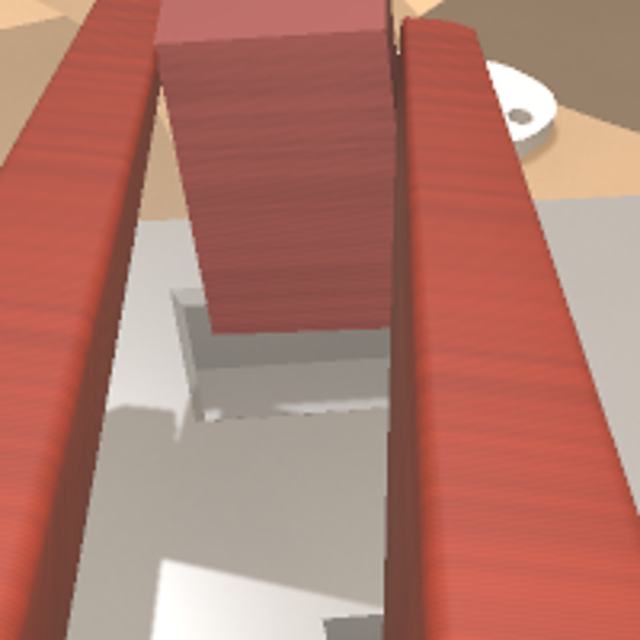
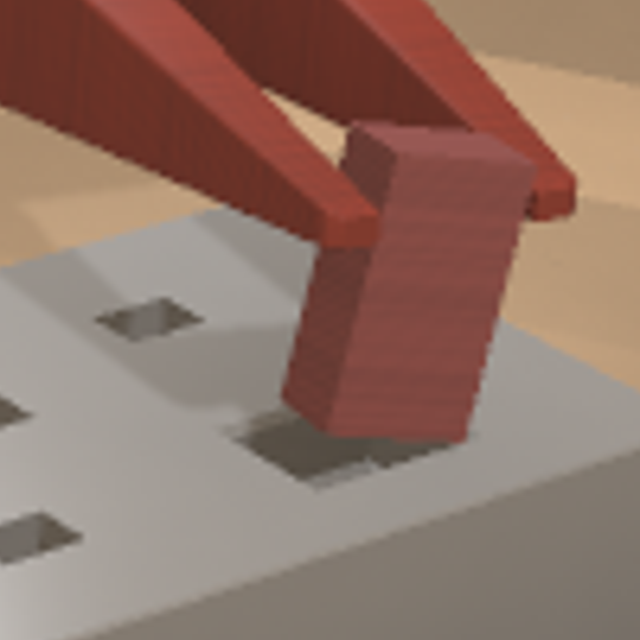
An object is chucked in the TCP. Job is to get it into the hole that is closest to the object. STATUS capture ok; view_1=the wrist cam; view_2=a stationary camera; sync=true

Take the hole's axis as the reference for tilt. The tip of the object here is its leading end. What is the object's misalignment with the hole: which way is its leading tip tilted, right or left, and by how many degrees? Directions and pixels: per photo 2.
Left, 8 degrees
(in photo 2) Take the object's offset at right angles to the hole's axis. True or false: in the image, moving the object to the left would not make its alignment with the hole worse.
True
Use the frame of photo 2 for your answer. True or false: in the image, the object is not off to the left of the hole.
True
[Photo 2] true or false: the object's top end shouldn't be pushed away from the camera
true
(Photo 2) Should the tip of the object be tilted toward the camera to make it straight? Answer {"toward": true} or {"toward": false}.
{"toward": false}
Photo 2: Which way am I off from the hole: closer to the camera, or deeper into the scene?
Closer to the camera.
